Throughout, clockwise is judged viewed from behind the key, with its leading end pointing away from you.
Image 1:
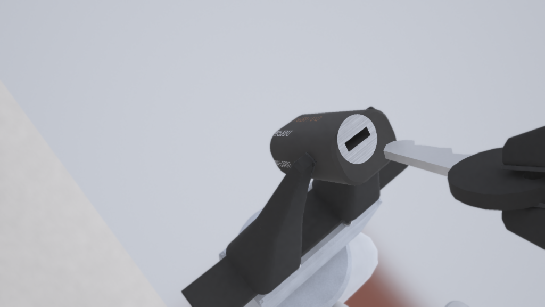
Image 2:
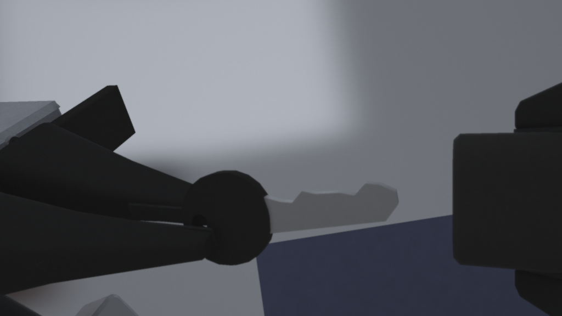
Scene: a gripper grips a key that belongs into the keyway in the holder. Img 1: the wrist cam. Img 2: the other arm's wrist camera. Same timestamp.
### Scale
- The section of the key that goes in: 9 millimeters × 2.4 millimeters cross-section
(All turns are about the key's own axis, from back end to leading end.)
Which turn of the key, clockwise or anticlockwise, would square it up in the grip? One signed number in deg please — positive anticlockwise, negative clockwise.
-22
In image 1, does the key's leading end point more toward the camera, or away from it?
away
